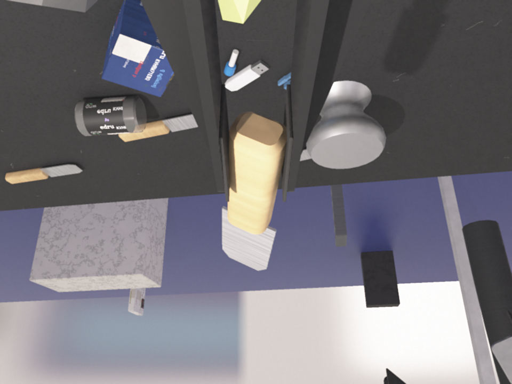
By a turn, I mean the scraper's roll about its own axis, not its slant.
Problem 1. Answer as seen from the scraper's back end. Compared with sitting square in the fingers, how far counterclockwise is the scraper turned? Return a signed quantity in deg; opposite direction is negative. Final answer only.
-25

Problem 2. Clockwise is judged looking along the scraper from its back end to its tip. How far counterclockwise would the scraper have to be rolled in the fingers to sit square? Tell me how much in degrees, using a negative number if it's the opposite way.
+25

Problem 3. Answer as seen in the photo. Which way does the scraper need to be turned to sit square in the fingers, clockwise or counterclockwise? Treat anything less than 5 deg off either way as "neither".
counterclockwise

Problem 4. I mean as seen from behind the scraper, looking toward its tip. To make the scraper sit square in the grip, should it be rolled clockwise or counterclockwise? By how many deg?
25 deg counterclockwise
